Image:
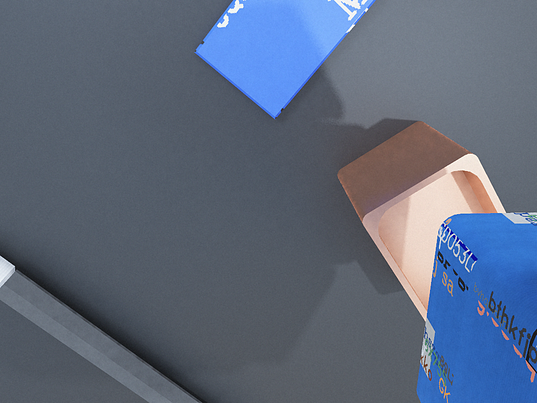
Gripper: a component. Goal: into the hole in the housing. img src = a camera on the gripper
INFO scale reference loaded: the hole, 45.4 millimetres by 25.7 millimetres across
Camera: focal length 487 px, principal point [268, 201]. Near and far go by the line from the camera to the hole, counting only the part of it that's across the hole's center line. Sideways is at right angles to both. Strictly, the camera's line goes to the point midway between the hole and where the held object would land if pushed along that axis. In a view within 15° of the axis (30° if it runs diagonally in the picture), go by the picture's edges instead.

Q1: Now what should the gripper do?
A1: Twist the component 33 degrees counterclockwise, as seen from its back end. Shift the component 0.0031 m right and 0.0093 m away from the camera. Then slide it straight in.
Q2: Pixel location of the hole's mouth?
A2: [461, 264]
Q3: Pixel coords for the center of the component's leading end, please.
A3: [480, 313]
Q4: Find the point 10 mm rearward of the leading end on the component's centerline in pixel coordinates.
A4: [507, 348]
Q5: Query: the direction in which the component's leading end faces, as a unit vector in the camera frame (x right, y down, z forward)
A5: [-0.03, -0.36, 0.93]
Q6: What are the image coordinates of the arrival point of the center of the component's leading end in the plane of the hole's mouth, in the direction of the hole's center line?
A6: [429, 246]
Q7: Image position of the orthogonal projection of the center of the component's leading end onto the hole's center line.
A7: [520, 335]
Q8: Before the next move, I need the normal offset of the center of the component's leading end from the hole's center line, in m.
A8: 0.0098
